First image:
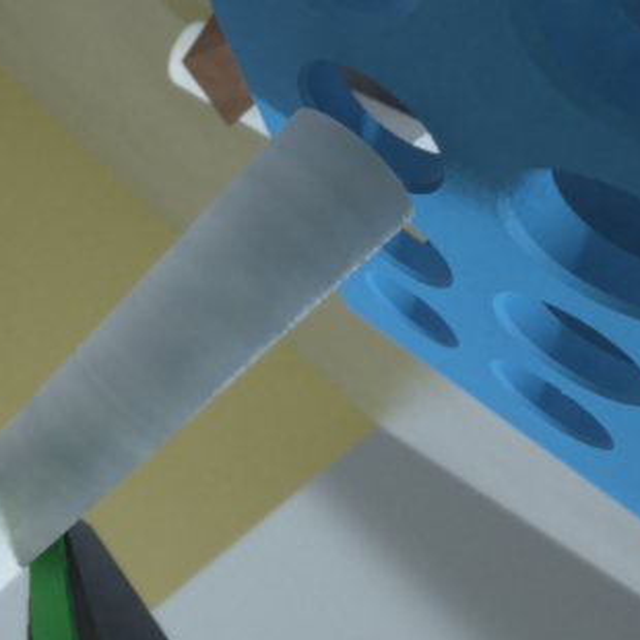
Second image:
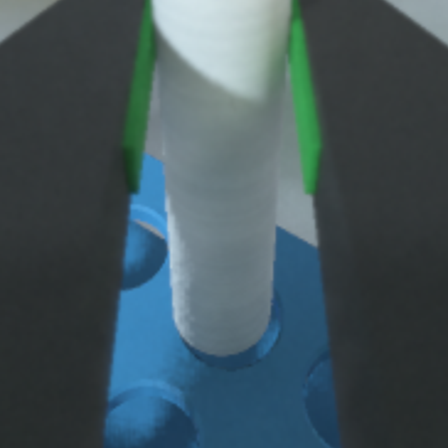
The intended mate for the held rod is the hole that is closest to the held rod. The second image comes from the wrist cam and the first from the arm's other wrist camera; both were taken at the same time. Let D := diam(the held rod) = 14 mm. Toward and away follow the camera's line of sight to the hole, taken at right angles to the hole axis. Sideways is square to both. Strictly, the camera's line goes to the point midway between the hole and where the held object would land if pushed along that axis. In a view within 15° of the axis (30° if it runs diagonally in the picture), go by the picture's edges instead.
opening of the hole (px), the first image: (366, 130)
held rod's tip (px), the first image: (352, 166)
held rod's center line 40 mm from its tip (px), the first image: (52, 463)
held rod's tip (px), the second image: (221, 307)
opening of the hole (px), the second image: (230, 314)
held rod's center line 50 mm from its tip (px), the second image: (221, 27)
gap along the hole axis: 2.5 mm
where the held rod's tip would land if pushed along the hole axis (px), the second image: (221, 317)
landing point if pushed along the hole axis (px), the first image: (377, 141)
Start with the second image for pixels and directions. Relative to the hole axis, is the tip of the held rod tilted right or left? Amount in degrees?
0 degrees
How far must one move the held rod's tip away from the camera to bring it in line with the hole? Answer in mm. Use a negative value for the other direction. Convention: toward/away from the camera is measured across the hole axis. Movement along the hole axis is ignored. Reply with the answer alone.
+0.4
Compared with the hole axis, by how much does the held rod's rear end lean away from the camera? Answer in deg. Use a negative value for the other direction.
+3
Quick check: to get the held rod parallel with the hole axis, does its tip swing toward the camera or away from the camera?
away
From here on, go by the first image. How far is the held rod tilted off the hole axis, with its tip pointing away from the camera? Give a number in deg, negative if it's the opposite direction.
-3
